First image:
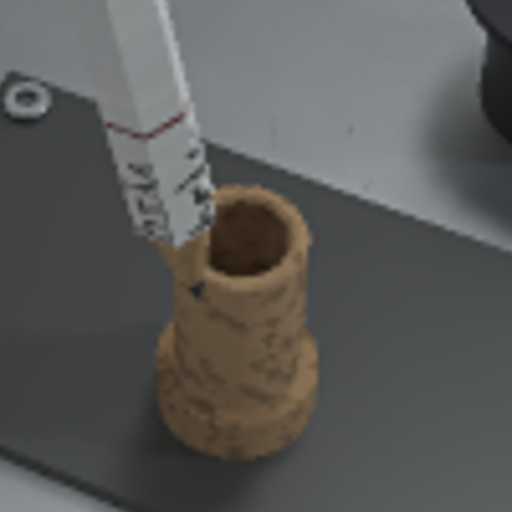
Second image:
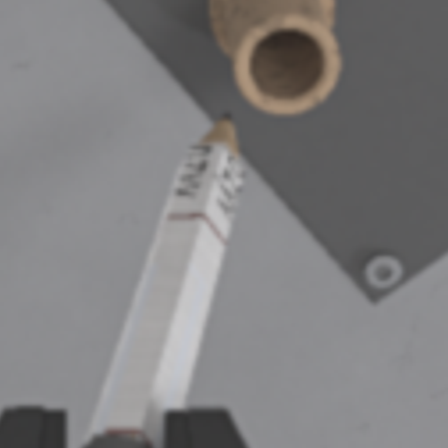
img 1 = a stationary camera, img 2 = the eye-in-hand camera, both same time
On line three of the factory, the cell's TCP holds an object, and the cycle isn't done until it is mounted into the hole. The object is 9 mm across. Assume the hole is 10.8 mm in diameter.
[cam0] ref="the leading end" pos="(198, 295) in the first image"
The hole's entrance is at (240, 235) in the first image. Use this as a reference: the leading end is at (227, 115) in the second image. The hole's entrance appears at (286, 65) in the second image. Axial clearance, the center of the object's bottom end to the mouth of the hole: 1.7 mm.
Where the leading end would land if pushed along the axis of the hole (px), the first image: (198, 304)
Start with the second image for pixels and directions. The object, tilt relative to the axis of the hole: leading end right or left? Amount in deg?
Right, 11 degrees
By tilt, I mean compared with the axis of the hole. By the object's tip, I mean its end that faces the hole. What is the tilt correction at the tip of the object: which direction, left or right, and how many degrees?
Left, 11°
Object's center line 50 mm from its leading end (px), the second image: (173, 294)
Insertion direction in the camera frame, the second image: [0.02, -0.44, 0.90]
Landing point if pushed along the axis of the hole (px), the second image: (227, 111)
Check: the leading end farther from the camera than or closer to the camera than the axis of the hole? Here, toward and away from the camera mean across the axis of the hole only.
Farther
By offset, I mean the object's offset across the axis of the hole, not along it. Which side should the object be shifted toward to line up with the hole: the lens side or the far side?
the lens side
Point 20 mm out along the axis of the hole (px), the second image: (301, 118)
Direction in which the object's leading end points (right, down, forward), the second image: [0.20, -0.48, 0.85]
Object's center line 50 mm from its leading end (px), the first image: (123, 26)
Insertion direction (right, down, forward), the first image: [0.07, 0.63, 0.78]
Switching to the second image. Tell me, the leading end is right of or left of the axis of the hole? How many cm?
Left, 0.95 cm
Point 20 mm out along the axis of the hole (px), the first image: (244, 116)
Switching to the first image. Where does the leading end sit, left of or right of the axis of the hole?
Left
